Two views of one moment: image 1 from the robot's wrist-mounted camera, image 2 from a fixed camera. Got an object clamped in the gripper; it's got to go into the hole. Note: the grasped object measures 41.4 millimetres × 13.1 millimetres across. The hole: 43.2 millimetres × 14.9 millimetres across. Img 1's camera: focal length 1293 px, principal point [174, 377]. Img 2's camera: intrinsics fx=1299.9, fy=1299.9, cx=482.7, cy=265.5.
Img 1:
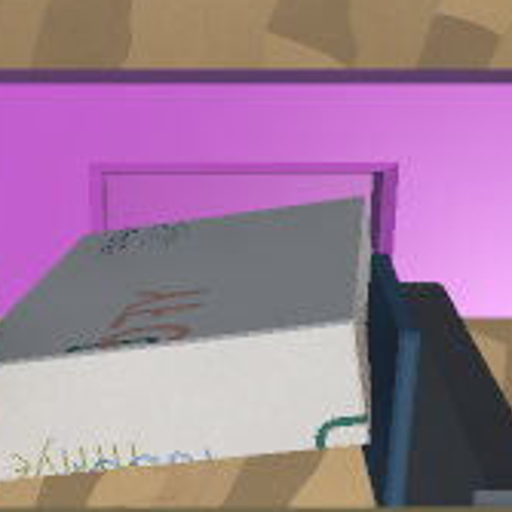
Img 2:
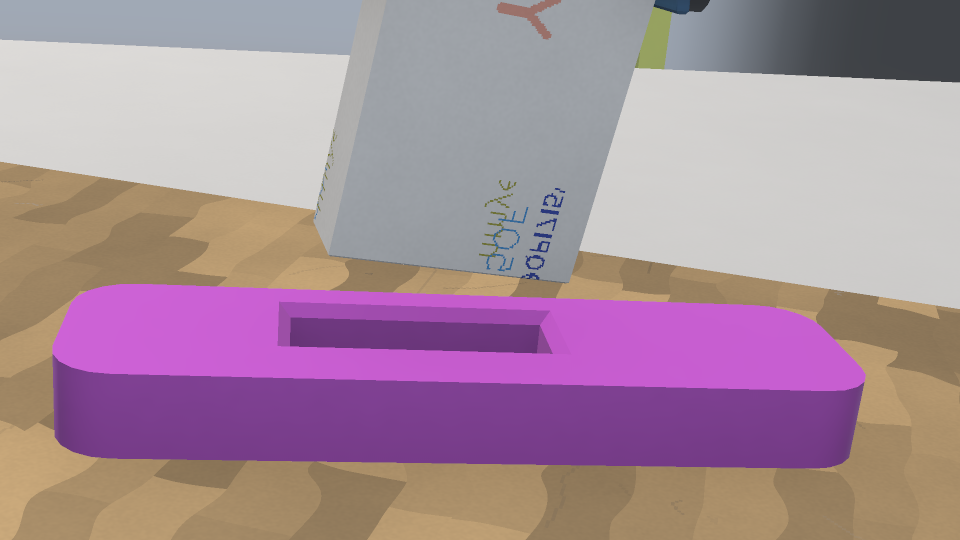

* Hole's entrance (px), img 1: [242, 223]
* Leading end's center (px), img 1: [228, 258]
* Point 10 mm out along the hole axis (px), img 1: [245, 241]
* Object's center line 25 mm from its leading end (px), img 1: [206, 305]
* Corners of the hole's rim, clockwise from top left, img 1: [101, 175], [385, 175], [379, 269], [104, 269]
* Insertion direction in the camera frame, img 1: [0.00, -0.39, 0.92]
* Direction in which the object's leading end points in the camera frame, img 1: [0.16, -0.33, 0.93]
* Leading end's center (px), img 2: [441, 254]
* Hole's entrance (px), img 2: [421, 327]
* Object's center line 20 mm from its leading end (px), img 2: [471, 141]
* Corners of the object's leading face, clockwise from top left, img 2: [312, 223], [542, 251], [568, 284], [327, 256]
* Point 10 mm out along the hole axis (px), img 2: [426, 271]
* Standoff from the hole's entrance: 12 mm
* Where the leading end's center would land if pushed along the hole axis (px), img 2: [436, 323]
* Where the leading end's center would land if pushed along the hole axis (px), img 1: [225, 234]

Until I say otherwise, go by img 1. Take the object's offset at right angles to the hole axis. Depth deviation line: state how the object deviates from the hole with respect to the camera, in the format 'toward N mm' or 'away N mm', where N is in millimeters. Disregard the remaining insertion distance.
away 1 mm

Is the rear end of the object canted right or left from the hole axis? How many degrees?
8.3° left

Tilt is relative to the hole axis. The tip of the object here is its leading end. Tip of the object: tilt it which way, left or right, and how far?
8.3° to the left

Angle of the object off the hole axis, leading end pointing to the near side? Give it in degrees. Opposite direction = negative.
-4.9

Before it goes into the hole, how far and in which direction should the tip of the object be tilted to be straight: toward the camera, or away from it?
4.9° toward the camera

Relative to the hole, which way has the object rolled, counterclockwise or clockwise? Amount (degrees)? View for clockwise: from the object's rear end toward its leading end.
10.2° counterclockwise

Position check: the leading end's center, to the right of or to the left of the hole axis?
Left

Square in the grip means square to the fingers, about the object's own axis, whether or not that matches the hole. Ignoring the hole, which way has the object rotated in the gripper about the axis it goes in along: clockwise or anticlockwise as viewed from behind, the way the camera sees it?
anticlockwise

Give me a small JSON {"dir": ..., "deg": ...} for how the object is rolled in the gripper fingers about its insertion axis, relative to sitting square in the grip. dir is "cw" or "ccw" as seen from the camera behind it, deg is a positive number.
{"dir": "ccw", "deg": 9.9}
